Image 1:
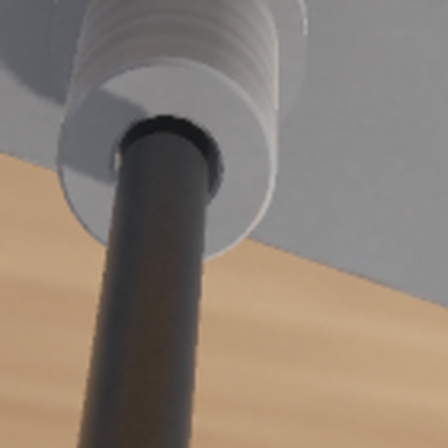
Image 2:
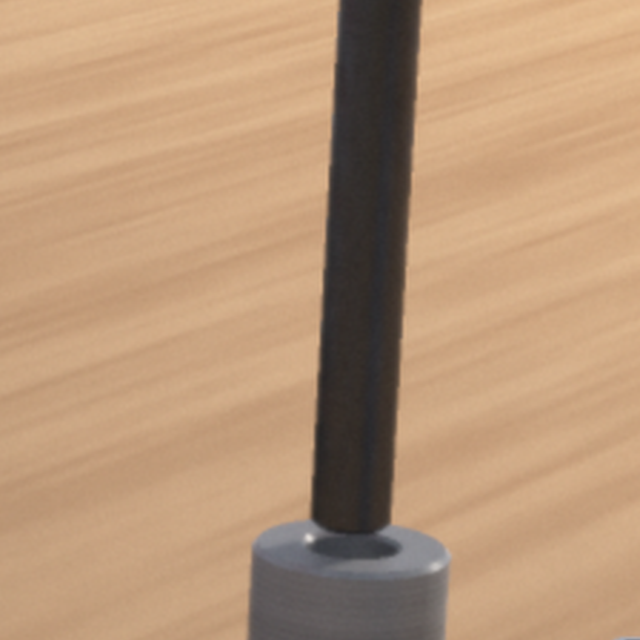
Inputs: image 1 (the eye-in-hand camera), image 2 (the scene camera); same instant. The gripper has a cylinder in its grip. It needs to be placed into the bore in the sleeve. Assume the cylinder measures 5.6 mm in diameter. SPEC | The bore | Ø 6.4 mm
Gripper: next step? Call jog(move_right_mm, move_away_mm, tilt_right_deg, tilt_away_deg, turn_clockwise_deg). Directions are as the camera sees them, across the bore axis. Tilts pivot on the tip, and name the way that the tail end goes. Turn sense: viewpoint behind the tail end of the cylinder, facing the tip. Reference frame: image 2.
jog(0.2, 0.0, 0, 0, 0)
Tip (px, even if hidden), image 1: (163, 173)
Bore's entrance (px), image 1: (166, 167)
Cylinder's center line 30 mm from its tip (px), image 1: (138, 409)
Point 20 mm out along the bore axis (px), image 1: (150, 314)
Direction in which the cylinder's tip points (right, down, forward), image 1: [0.00, -0.61, 0.79]
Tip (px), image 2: (350, 525)
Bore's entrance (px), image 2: (351, 545)
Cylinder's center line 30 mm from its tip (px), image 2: (375, 90)
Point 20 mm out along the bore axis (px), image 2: (369, 258)
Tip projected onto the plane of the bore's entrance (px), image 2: (348, 545)
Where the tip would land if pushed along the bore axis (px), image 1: (164, 164)
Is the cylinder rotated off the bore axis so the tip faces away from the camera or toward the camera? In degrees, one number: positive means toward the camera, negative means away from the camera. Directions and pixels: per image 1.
0
